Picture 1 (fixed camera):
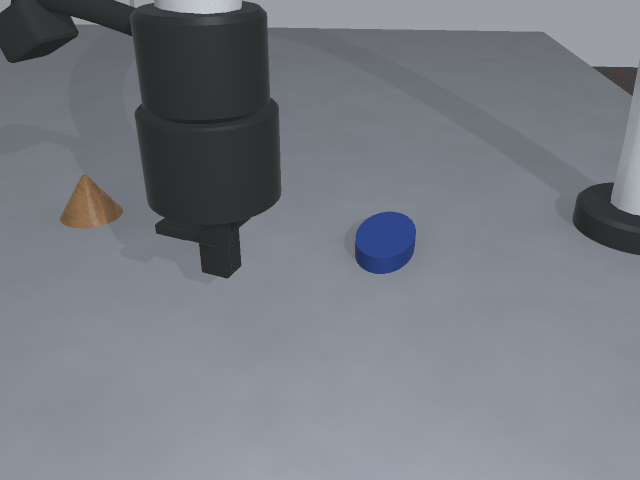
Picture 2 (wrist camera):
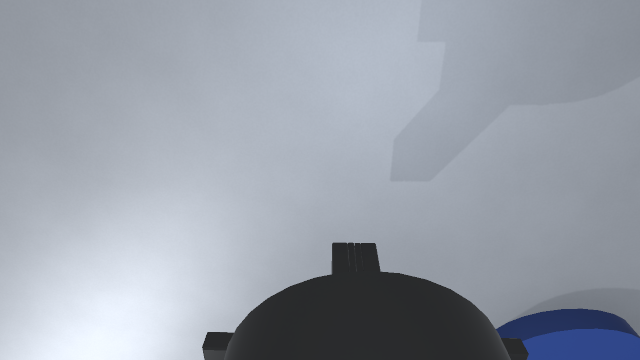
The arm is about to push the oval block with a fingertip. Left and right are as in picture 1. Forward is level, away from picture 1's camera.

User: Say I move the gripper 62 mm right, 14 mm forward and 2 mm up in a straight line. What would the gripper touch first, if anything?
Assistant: Nothing
